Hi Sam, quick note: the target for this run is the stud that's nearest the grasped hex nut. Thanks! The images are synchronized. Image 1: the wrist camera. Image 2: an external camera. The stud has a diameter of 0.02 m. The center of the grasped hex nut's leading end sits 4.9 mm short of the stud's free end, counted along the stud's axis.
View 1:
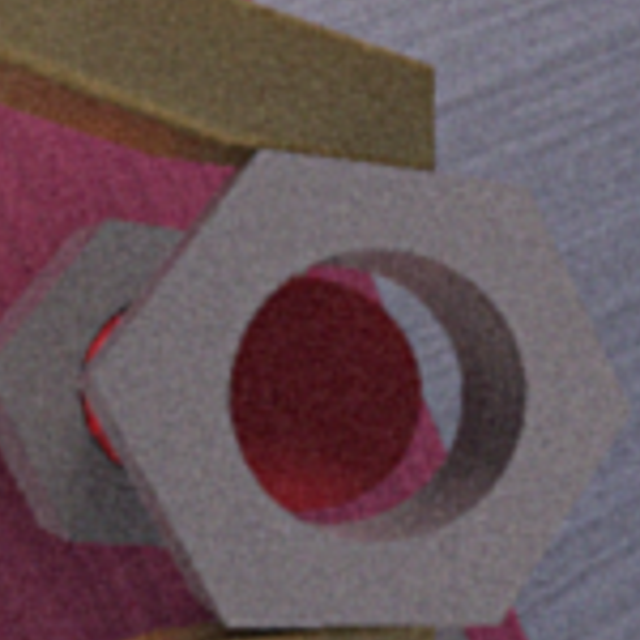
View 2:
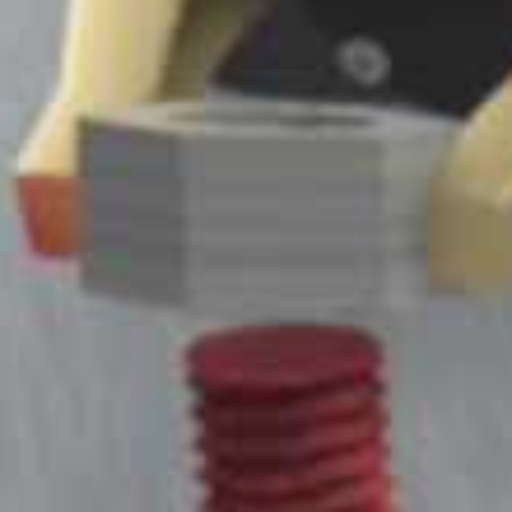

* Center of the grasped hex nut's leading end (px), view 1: (334, 395)
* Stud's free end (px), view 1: (312, 394)
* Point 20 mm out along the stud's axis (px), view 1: (403, 398)
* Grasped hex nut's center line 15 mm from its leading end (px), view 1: (377, 395)
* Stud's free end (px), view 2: (282, 343)
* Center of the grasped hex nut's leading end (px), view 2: (277, 295)
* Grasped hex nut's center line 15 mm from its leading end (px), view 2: (272, 140)
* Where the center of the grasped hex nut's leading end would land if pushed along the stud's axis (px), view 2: (282, 344)
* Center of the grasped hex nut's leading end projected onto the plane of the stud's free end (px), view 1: (313, 394)
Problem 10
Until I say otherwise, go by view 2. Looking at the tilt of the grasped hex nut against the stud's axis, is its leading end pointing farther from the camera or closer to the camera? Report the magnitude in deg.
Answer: Closer, 6.4°
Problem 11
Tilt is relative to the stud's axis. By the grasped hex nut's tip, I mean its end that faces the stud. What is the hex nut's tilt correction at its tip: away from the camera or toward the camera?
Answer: The tip needs 6.4° away from the camera.
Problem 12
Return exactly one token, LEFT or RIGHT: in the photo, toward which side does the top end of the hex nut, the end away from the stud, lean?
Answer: RIGHT
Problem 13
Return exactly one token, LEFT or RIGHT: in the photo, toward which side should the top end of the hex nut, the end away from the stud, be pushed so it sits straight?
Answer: LEFT
